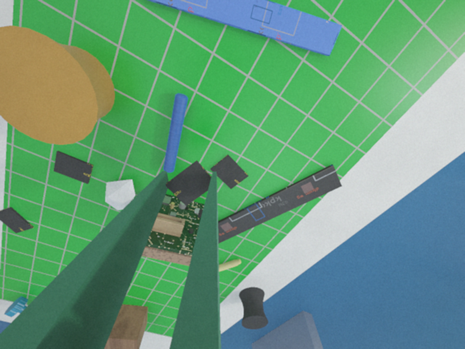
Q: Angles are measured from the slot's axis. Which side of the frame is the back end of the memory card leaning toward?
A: Right
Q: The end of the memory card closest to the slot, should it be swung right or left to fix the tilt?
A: It should be swung right.
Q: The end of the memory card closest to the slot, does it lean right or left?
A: It leans left.
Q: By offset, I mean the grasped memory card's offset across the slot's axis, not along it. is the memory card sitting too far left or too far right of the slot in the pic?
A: too far right
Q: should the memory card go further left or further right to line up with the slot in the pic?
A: further left
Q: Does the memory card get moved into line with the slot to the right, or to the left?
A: left
